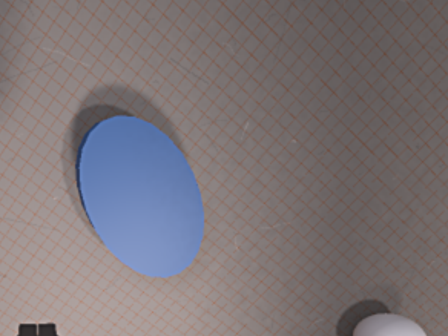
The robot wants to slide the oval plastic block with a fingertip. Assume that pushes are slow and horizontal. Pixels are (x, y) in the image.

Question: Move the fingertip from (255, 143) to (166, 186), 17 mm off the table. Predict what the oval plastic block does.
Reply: It slides along with almost no turn.
